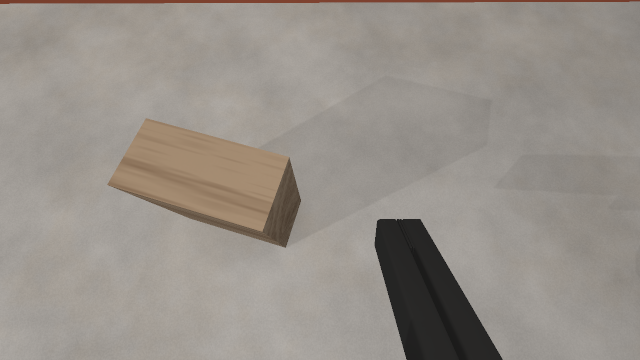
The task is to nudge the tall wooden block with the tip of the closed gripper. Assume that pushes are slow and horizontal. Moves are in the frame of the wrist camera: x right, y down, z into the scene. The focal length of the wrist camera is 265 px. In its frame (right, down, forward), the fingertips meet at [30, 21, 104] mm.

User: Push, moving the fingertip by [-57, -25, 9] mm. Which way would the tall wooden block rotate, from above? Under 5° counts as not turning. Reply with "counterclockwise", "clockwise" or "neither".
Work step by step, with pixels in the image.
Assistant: The push goes from [397, 232] to [256, 170].
In the image, it goes mostly left.
The center of mass is at [228, 194]. Projected to the push's height, it's at [217, 185].
The push's line passes above the center of mass.
Pushing left, above the center of mass, turns it counterclockwise.
Answer: counterclockwise
